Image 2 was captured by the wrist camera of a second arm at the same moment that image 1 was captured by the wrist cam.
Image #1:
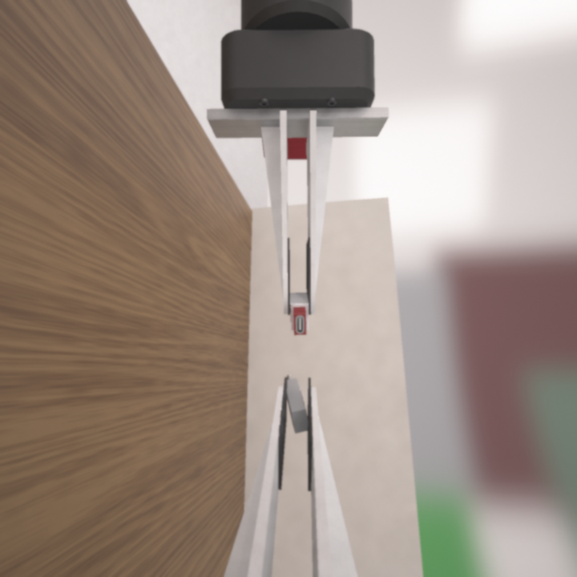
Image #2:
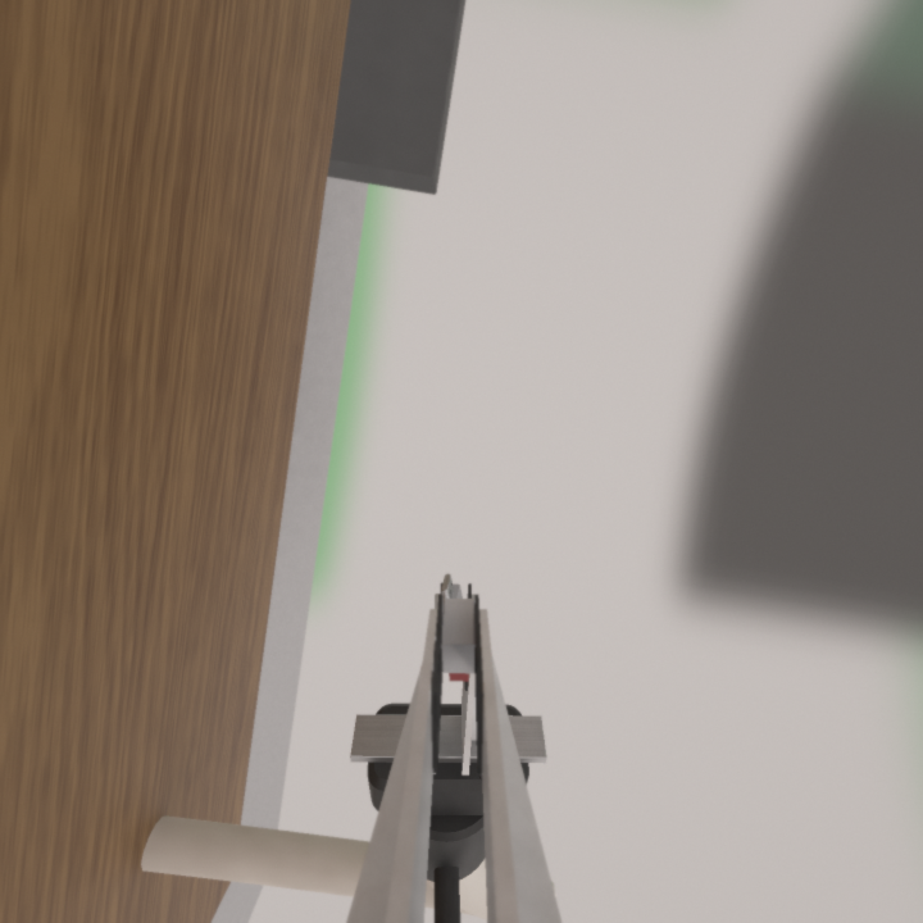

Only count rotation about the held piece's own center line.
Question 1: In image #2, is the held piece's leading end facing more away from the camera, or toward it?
Toward
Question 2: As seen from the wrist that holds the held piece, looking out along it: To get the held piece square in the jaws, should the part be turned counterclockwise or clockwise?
Clockwise
